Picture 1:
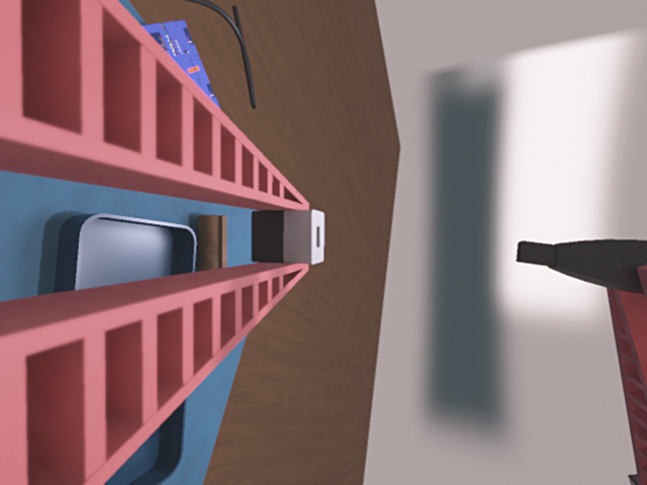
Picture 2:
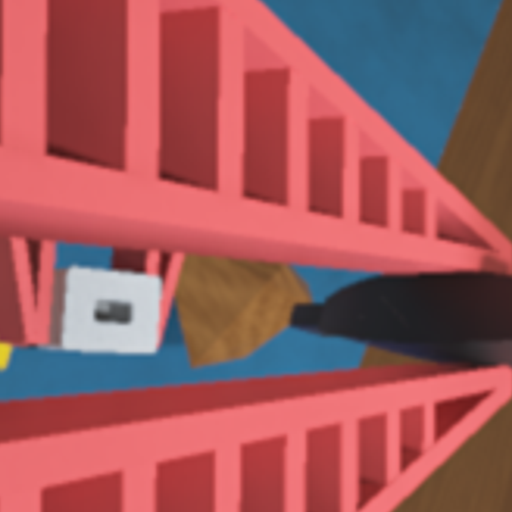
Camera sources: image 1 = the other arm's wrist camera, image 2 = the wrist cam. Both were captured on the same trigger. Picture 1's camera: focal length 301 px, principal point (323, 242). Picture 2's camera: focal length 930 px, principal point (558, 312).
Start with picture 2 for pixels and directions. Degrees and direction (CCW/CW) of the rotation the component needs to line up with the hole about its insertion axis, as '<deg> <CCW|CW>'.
11 CCW
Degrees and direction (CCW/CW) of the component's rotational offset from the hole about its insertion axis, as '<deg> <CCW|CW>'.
11 CW
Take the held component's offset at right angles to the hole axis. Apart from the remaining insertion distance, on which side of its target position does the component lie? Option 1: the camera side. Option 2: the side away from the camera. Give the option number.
1
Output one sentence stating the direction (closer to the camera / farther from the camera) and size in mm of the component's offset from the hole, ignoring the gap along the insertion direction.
The component is 4.2 mm closer to the camera.
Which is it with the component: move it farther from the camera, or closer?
Move it farther from the camera, 4.2 mm.
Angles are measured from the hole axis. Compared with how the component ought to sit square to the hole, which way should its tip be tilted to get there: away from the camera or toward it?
Toward it
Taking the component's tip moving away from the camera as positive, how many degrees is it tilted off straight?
7°
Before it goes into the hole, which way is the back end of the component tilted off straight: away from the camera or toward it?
The back end is tilted 7° toward the camera.
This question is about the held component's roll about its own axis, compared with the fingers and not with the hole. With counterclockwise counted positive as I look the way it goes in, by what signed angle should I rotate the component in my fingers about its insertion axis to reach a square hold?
15°
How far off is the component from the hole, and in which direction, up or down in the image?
1.3 mm down
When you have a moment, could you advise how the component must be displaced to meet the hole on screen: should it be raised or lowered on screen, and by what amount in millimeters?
Raised, 1.3 mm
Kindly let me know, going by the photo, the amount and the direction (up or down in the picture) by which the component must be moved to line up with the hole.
Up, 1.3 mm
